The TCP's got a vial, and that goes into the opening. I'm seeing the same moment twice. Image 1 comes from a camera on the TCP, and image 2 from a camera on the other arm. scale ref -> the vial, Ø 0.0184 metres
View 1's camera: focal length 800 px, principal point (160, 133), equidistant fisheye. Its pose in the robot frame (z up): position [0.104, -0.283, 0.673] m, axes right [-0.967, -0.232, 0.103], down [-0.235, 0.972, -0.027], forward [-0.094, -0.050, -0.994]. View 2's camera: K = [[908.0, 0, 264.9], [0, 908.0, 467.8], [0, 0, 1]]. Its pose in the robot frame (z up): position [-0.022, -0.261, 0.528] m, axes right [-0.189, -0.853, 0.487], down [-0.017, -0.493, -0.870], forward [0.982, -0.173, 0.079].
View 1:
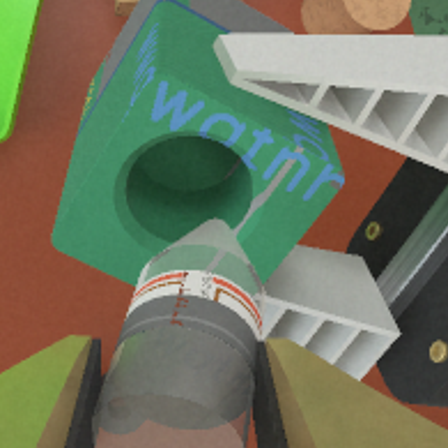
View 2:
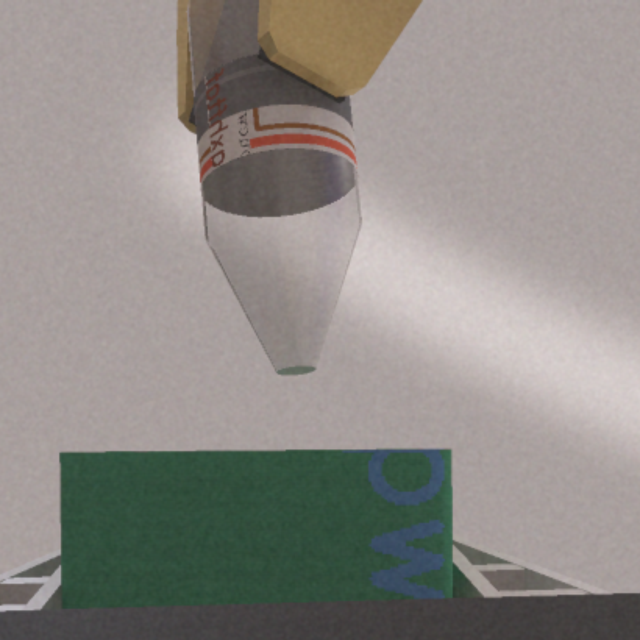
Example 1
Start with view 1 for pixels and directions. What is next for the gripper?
Tilt the vial's tail end 9° to the right, pivoting on its tip. Shift the vial 4.2 mm to the left. Then guide it straight in.
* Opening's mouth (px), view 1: (189, 198)
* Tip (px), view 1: (216, 230)
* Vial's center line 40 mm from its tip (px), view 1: (172, 419)
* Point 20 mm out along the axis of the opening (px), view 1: (189, 271)
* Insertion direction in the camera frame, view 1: [0.03, -0.47, 0.88]
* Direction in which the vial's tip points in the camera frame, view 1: [0.18, -0.47, 0.87]
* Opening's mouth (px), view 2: (281, 450)
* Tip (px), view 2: (296, 370)
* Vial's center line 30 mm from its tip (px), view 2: (273, 124)
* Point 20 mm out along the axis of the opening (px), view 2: (280, 281)
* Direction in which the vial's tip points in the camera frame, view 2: [0.09, 0.99, -0.12]
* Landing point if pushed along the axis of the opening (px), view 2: (296, 450)
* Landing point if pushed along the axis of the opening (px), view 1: (214, 199)
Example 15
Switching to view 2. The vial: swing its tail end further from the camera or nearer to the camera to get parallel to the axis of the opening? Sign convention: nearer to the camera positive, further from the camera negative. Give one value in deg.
8
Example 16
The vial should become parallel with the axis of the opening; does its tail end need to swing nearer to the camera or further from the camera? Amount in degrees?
Nearer, 8°
